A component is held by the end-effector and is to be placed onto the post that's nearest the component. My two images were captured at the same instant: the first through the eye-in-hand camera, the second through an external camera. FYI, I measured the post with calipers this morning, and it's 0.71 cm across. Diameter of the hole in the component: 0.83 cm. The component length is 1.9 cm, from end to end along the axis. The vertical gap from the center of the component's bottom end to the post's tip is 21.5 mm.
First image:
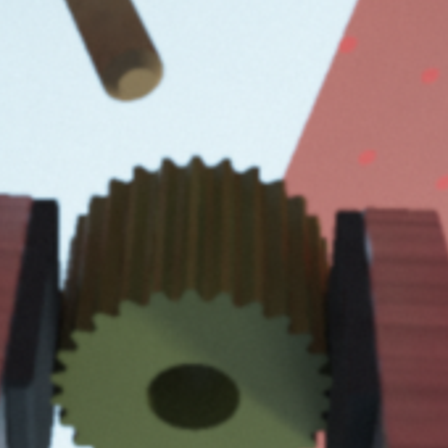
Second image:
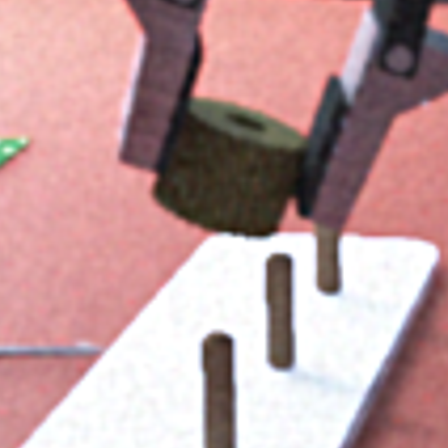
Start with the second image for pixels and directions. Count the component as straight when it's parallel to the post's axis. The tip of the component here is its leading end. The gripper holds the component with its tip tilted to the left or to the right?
The tip is tilted to the left.
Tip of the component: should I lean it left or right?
Right.
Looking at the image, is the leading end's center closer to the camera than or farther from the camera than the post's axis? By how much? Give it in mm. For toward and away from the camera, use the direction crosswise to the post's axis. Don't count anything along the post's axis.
4.9 mm farther
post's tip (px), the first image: (137, 84)
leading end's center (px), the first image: (198, 256)
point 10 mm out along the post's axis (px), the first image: (164, 144)
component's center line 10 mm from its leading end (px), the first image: (195, 328)
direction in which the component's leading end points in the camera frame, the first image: [0.04, -0.56, 0.83]
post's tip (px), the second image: (217, 331)
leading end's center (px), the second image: (214, 213)
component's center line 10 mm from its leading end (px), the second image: (230, 164)
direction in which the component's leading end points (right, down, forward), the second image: [-0.32, 0.89, 0.31]
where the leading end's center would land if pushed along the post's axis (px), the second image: (216, 323)
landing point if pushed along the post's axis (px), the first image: (136, 120)
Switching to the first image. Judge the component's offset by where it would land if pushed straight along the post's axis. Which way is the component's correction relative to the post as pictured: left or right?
Right
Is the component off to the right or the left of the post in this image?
The left
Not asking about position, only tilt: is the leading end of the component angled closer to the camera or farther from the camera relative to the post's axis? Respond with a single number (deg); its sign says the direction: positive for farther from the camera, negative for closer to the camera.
10
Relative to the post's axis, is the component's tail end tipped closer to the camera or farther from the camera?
closer
